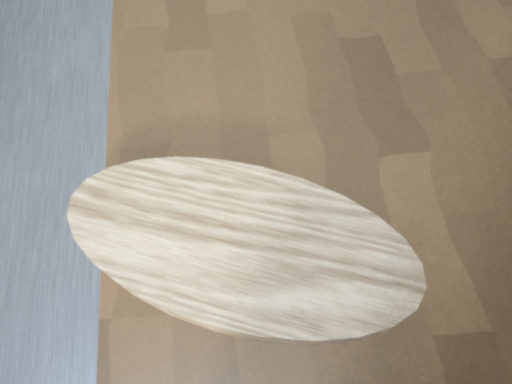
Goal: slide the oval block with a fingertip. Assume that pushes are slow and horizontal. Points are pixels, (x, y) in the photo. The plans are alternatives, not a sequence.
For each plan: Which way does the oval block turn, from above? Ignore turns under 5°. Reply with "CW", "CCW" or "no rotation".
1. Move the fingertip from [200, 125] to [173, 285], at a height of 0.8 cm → CCW
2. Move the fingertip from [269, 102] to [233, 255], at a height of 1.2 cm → no rotation
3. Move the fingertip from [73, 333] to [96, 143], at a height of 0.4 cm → CW
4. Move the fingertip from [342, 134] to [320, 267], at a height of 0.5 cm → CW
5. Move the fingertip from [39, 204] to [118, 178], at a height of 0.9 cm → CW
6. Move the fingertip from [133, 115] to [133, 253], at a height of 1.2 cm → CCW
